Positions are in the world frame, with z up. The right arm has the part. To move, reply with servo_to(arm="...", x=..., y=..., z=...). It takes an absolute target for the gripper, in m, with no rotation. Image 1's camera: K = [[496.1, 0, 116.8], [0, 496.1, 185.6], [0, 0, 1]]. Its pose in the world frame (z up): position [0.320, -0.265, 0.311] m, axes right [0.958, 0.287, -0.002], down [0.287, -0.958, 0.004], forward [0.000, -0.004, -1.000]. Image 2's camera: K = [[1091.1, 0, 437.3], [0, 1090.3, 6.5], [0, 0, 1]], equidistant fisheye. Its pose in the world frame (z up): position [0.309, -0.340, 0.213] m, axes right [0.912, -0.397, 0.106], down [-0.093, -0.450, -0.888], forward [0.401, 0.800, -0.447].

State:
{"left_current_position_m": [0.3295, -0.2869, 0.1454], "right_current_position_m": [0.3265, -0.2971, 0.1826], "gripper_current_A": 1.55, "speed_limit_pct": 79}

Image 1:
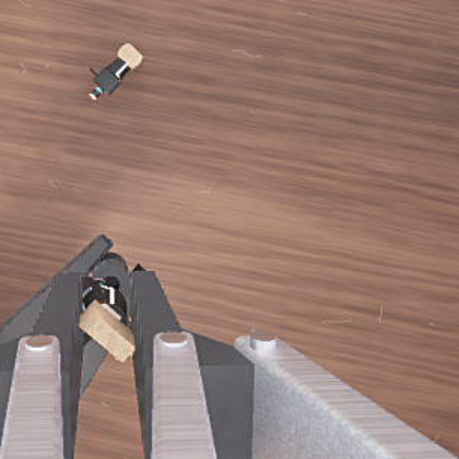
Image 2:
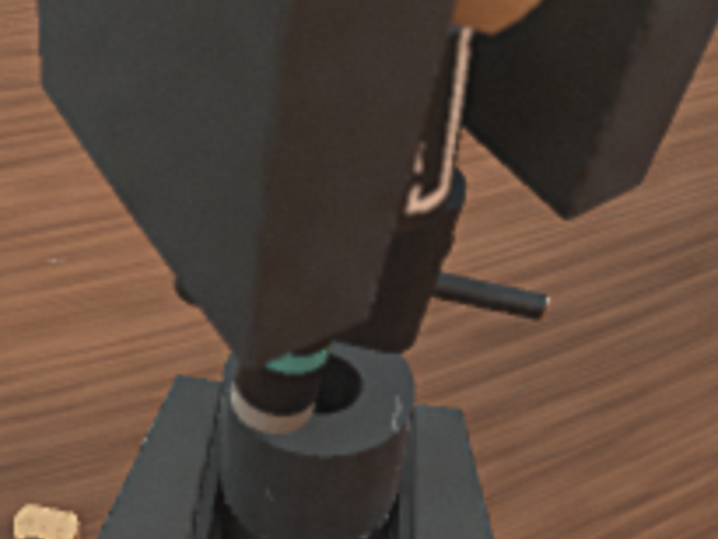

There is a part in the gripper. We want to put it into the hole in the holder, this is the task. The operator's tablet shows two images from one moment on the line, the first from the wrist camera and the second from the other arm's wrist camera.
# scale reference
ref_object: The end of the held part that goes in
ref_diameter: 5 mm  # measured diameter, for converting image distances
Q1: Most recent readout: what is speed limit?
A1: 79%
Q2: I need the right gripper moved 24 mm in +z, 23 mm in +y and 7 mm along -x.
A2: servo_to(arm="right", x=0.3195, y=-0.2741, z=0.2066)
